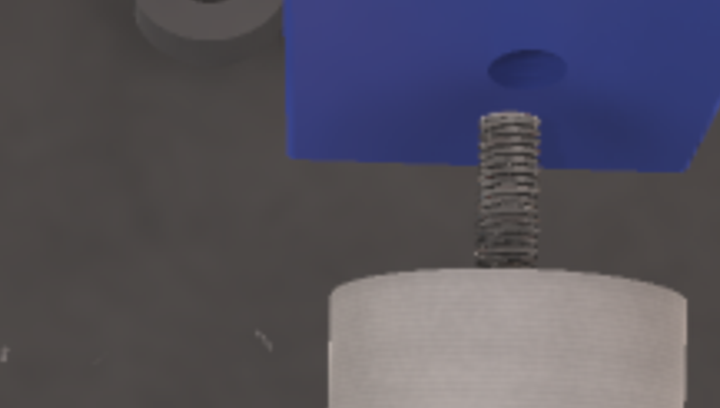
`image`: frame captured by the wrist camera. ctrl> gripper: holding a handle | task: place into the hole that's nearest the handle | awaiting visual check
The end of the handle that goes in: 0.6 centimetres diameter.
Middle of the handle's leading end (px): (509, 119)
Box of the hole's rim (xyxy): [487, 49, 567, 89]
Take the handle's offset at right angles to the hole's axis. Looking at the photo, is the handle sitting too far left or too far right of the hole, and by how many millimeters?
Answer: Too far left, 2 mm
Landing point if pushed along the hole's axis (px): (509, 77)
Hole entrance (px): (527, 70)
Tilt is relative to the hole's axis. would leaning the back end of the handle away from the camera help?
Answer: no
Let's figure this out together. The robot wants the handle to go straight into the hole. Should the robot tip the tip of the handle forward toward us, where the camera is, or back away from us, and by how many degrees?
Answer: Back away from us, 12 degrees.
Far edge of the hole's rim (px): (527, 89)
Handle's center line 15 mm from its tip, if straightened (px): (509, 262)
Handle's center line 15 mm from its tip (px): (505, 272)
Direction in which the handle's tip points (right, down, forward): [0.06, -0.99, 0.15]
